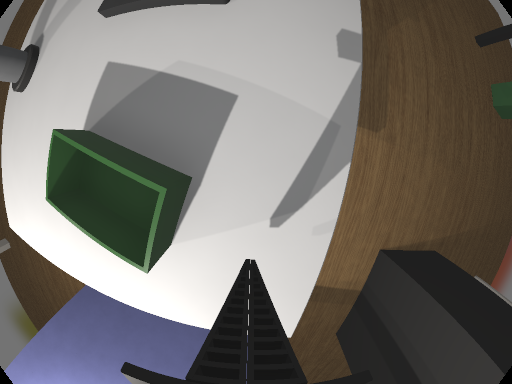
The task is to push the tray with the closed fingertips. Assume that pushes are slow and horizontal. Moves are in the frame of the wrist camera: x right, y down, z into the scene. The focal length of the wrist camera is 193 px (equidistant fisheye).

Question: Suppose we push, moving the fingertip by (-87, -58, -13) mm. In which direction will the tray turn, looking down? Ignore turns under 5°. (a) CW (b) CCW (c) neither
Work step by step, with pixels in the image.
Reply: The push goes from (250, 263) to (138, 189).
In the image, it goes mostly left.
The center of mass is at (109, 188).
The push's line passes above the center of mass.
Pushing left, above the center of mass, turns it counterclockwise.
Answer: b
